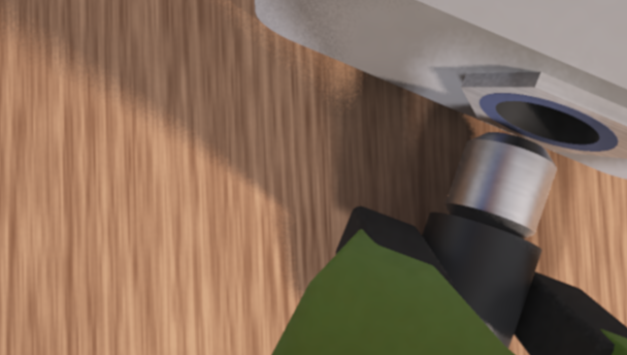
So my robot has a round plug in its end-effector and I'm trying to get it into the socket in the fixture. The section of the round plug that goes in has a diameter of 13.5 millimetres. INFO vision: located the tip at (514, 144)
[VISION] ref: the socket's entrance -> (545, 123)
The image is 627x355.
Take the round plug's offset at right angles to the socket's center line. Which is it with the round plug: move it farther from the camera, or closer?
Move it closer to the camera, 9.2 mm.
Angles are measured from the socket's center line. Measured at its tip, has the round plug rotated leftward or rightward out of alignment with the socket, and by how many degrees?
Leftward, 2°
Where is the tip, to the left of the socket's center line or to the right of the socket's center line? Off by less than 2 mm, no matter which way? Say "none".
left
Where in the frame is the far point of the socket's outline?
(539, 136)
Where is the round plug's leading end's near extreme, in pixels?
(517, 136)
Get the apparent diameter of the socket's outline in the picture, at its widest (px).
109 px
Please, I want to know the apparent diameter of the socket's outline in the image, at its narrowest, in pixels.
31 px
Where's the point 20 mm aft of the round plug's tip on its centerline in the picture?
(471, 270)
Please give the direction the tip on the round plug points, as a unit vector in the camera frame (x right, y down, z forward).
[0.35, -0.93, 0.07]
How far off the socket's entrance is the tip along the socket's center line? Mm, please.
1.7 mm
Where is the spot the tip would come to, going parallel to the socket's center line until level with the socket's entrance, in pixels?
(518, 133)
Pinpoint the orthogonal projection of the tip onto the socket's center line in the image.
(541, 134)
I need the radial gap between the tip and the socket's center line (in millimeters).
9.6 mm
